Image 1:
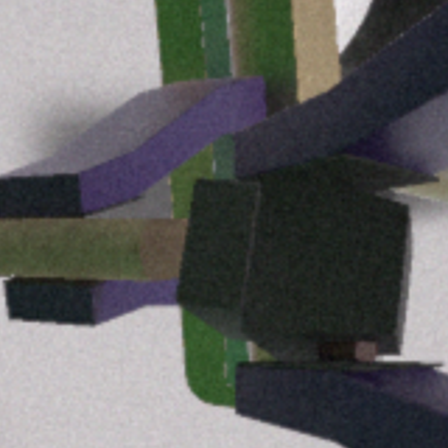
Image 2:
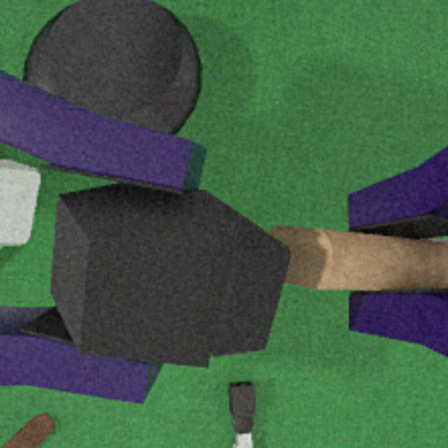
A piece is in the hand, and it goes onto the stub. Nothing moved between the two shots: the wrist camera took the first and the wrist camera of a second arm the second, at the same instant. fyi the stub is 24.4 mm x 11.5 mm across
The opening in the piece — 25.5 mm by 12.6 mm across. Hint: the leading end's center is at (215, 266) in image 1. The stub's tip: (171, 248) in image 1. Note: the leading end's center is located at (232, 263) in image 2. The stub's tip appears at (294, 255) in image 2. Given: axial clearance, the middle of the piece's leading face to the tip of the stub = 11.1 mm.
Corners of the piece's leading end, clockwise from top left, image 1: (194, 175), (246, 238), (230, 340), (173, 302)
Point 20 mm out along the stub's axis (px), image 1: (273, 251)
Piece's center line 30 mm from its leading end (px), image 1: (387, 283)
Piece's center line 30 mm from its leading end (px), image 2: (84, 269)
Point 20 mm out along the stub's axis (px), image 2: (202, 250)
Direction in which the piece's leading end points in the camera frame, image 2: [0.81, -0.07, 0.58]
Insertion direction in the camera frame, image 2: [0.85, 0.00, 0.52]
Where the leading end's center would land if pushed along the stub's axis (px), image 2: (279, 265)
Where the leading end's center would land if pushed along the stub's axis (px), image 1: (158, 264)

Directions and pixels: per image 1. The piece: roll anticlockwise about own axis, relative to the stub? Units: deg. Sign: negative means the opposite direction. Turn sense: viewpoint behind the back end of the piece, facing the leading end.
-18

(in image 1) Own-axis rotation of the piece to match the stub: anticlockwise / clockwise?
Anticlockwise

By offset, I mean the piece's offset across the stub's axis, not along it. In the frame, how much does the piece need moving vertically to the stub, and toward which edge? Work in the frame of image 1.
2.9 mm, toward the top edge

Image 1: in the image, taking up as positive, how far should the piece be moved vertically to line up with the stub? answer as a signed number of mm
+2.9 mm

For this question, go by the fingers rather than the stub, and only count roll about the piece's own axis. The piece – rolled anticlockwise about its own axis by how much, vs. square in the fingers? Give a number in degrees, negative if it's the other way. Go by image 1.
-10

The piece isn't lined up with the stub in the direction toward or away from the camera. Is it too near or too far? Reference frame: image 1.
Too near

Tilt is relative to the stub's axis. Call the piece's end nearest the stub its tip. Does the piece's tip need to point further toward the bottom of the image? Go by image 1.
Yes

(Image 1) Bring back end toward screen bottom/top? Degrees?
Toward screen top, 3°

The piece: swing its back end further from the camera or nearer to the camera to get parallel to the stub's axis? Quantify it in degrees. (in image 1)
Nearer, 5°

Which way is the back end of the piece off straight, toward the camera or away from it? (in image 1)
Away from the camera, by 5°.

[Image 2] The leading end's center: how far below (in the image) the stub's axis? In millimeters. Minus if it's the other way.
2.2

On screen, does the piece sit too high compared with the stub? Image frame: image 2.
No
